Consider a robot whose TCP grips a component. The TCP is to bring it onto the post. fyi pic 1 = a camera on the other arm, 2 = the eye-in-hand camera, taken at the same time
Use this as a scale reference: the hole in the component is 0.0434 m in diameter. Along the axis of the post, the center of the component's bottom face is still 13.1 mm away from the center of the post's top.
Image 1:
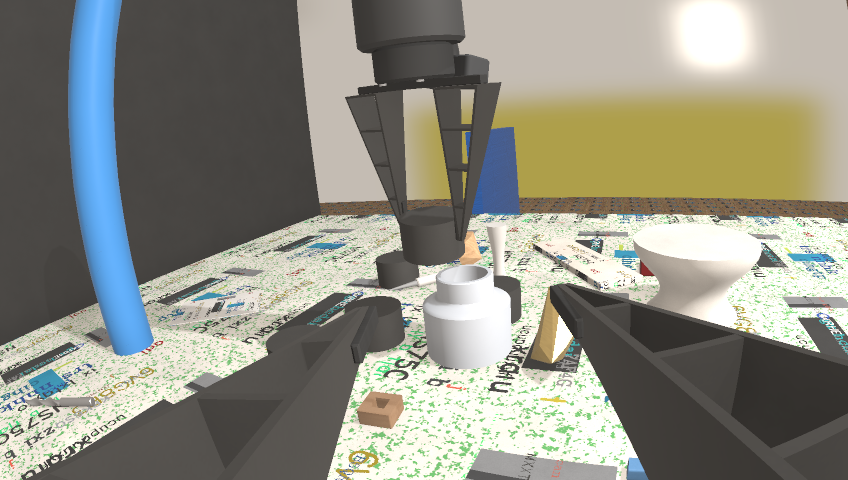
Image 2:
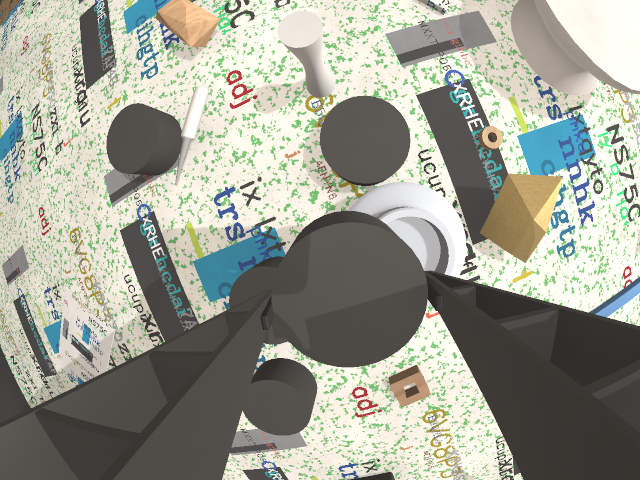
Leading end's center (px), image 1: x=434, y=253
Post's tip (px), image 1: x=464, y=273
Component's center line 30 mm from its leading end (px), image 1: x=430, y=215
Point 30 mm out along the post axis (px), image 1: x=461, y=234
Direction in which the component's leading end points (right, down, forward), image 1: [0.10, 0.93, 0.35]
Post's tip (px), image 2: x=409, y=257
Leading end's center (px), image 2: x=347, y=271
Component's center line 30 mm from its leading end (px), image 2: x=350, y=301
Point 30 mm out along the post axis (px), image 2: x=422, y=273
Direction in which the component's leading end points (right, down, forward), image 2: [0.05, -0.20, 0.98]
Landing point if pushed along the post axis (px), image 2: x=348, y=264
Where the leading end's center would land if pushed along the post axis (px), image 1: x=435, y=269

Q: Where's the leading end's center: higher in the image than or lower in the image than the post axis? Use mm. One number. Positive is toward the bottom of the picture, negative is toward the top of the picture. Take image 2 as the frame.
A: 3.7

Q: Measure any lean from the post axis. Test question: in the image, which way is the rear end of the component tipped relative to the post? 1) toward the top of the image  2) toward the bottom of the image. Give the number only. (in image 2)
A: 2

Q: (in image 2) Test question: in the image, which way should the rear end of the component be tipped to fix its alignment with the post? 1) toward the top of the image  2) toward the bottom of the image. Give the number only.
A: 1
